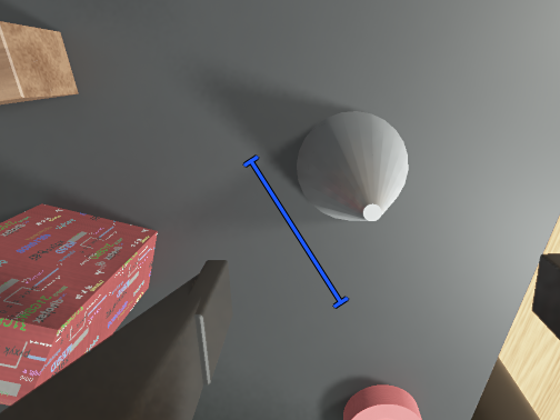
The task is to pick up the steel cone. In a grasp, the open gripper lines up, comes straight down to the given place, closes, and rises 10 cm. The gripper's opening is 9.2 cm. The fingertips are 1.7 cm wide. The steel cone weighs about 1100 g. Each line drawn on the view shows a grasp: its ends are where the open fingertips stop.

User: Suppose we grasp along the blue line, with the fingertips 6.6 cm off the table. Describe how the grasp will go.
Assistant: The fingers miss it, and close on air.
